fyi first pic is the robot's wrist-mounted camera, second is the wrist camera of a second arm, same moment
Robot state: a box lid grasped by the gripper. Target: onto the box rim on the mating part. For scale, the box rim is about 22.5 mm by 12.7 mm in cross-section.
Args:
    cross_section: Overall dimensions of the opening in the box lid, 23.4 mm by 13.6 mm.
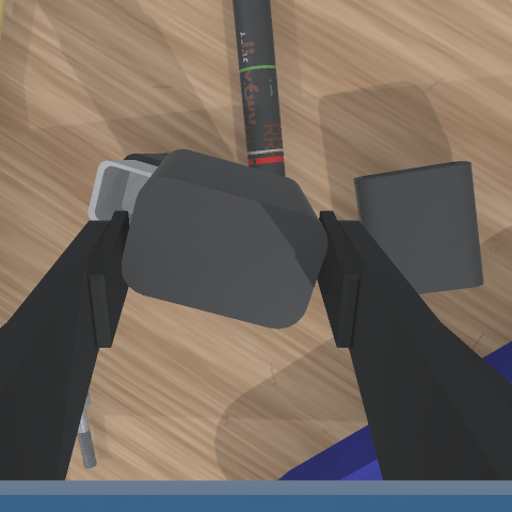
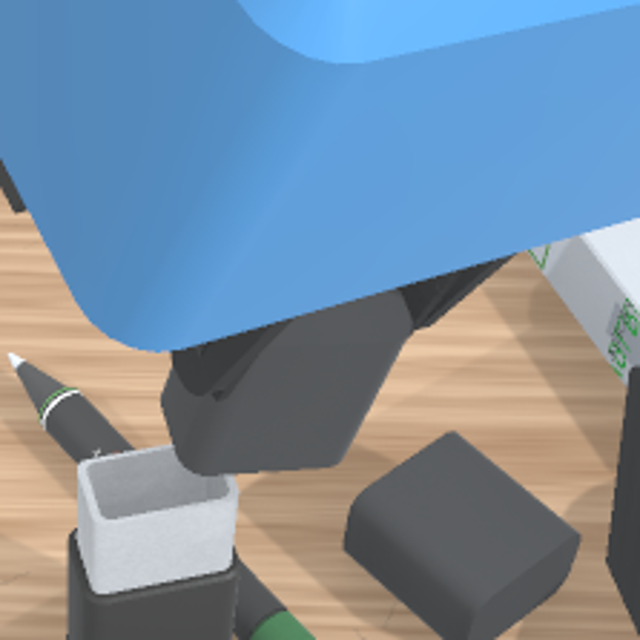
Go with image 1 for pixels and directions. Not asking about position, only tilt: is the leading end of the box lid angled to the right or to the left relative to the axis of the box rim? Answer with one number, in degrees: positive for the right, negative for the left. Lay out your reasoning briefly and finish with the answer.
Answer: Leading end at (225, 208)
20 mm back along its center line: (224, 237)
If it were straight, that would be at (204, 219)
The difference has a component of 19.0 px to the right
At about 6.33 px/mm, that's 19.0 / 6.33 = 3.0 mm
Its tail end leans asin(3.0 / 20) = 9° that way, so its leading end points to the left
=> -9

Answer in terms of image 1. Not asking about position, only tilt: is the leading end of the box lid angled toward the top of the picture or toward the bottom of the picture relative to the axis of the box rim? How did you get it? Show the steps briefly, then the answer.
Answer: Leading end at (225, 208)
20 mm back along its center line: (224, 237)
If it were straight, that would be at (204, 219)
The difference has a component of 17.6 px toward the bottom of the picture
At about 6.39 px/mm, that's 17.6 / 6.39 = 2.8 mm
Its tail end leans asin(2.8 / 20) = 8° that way, so its leading end points toward the top of the picture
=> Up

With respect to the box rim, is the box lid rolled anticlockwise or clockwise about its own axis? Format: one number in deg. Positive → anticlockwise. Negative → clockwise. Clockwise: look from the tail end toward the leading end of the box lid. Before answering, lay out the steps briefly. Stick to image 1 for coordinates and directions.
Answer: Across its leading end, its midline runs from (155, 189) to (294, 227)
Matched to the box rim, that would run from (155, 189) to (295, 226)
So it's rolled about 0°
=> 0

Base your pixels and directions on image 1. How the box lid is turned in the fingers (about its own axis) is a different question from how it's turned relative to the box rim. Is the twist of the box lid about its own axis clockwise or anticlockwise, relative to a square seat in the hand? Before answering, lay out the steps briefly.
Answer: Across its leading end, its midline runs from (155, 189) to (294, 227)
Square in the fingers, that would run from (153, 208) to (298, 208)
So it's rolled about 15° clockwise
=> Clockwise
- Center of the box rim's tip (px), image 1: (145, 205)
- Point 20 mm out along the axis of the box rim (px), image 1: (110, 215)
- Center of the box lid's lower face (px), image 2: (252, 426)
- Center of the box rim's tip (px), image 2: (157, 480)
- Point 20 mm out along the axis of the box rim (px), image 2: (162, 390)
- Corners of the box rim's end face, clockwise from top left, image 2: (74, 461), (218, 435), (242, 498), (95, 527)
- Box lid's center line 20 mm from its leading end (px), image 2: (291, 341)
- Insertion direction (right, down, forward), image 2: [-0.03, 0.62, 0.79]
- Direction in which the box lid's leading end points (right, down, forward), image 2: [-0.23, 0.57, 0.79]
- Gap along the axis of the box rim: 3.0 mm
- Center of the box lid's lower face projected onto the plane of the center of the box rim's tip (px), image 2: (251, 439)
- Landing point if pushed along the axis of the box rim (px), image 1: (228, 206)

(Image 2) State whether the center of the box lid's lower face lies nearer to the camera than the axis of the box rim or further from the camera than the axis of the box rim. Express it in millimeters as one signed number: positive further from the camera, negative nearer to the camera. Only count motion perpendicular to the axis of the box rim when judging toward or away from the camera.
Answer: +9.6

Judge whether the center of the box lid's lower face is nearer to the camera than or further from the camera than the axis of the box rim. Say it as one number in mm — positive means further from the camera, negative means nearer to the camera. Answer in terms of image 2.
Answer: +9.6

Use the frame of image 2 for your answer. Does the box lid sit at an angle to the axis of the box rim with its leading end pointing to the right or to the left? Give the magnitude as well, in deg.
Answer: Left, 12°

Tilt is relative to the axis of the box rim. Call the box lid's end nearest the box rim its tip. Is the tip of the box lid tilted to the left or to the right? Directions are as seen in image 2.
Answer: The tip is tilted to the left.

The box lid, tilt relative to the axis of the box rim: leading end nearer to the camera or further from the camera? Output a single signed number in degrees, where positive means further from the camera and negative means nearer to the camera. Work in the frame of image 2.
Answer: +1
